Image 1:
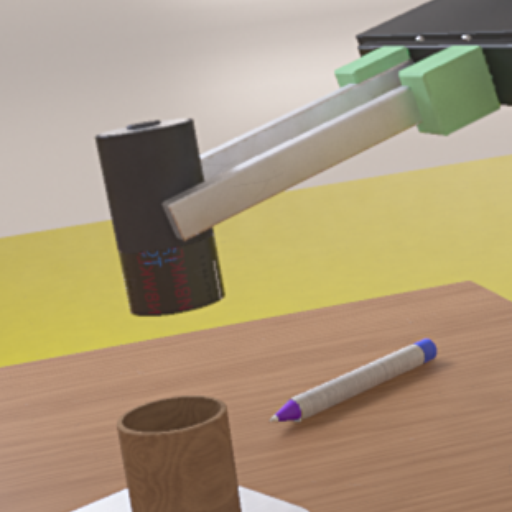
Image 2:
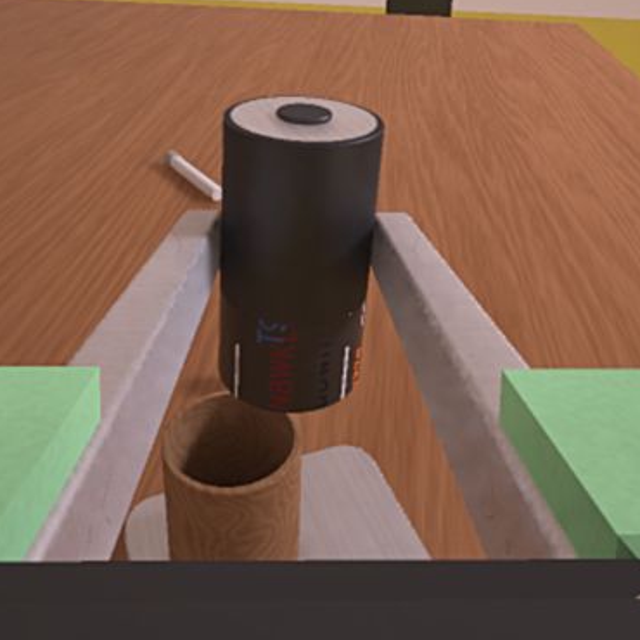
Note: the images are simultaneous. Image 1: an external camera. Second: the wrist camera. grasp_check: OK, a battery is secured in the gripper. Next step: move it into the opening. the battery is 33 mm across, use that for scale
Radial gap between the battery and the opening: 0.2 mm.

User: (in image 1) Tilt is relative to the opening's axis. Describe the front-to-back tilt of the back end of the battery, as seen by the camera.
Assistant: Leaning away from the camera
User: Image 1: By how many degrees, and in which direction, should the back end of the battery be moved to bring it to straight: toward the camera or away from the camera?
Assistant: 2°, toward the camera
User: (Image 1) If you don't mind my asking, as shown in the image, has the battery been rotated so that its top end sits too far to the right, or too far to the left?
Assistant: Its top end sits 2° too far to the left.
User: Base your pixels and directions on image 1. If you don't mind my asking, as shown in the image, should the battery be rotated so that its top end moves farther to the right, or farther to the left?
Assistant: Its top end should move 2° farther to the right.
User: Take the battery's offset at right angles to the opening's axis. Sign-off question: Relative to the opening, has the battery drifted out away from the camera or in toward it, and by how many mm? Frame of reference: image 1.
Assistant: Out away from the camera, 17.3 mm
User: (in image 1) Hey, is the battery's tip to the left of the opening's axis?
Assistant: No
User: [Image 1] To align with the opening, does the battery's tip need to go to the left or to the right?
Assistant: Left
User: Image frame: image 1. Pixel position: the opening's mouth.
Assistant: [171, 413]
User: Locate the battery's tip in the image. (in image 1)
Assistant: [178, 304]
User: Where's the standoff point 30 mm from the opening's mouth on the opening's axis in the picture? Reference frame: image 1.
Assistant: [158, 328]
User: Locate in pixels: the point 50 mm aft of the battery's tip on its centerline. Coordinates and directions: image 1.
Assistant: [150, 159]
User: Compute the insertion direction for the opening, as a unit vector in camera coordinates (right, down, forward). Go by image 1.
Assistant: [0.12, 0.96, 0.26]
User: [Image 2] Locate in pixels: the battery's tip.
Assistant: [288, 365]
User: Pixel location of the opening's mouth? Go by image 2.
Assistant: [232, 436]
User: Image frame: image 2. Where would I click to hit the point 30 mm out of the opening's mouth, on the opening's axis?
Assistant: [230, 343]
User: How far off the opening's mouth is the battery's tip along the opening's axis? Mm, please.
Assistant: 32.9 mm
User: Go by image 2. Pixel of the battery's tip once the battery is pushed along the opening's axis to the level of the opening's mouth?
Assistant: [287, 472]
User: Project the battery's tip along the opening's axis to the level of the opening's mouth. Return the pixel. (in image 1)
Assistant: [191, 394]
